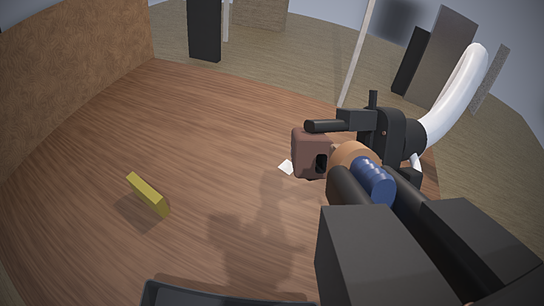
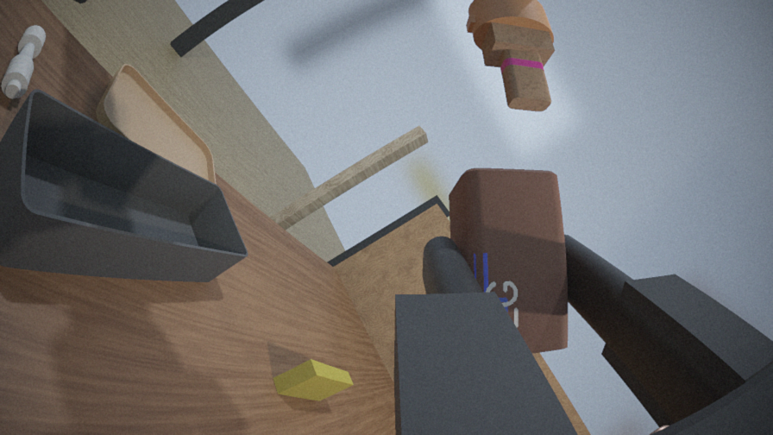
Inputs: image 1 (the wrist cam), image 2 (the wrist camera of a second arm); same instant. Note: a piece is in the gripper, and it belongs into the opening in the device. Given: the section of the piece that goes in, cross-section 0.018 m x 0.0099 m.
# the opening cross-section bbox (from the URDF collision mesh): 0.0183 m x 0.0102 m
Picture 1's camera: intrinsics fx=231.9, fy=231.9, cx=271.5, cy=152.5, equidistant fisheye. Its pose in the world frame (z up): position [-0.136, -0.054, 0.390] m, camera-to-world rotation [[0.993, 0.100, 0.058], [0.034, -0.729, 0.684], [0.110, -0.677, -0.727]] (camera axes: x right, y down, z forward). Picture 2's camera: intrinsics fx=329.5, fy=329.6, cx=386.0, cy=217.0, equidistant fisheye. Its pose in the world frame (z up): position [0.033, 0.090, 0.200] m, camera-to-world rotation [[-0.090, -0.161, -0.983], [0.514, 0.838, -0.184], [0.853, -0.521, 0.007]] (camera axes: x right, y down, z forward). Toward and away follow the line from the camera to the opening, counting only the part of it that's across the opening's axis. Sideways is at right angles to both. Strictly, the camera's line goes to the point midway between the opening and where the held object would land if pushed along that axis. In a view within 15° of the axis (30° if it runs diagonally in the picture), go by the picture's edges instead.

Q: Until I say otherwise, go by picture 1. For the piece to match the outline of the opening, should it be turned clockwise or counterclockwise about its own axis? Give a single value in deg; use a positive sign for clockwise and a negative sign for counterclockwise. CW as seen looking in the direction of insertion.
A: 1
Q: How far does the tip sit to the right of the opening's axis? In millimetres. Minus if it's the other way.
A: 4
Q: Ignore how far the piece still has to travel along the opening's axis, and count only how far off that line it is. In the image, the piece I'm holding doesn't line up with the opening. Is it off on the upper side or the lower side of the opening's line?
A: upper
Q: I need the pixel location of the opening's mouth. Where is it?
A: (321, 163)
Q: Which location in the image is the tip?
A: (335, 155)
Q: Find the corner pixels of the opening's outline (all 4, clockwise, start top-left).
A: (316, 153), (327, 154), (325, 173), (314, 173)
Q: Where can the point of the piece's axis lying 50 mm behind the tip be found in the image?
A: (357, 181)
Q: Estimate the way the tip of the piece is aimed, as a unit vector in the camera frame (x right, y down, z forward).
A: [0.01, -0.27, 0.96]
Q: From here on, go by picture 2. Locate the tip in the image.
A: (529, 104)
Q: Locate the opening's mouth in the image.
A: (497, 177)
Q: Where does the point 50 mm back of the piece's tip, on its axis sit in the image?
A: (508, 16)
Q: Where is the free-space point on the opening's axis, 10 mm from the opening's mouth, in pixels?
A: (494, 152)
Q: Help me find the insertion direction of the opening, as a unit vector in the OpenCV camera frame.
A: [0.00, 0.98, -0.22]
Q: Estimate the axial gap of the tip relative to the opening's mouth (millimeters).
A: 30 mm
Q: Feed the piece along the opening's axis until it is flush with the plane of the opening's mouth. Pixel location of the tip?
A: (542, 175)
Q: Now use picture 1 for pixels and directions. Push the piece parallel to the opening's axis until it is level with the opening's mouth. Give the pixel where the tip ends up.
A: (327, 145)
